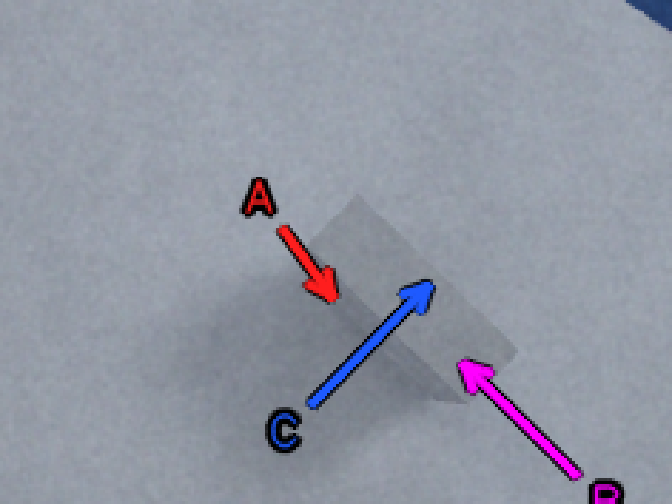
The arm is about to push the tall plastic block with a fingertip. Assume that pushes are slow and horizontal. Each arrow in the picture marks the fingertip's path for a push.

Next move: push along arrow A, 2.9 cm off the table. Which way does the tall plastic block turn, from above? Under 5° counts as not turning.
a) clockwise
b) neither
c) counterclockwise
c
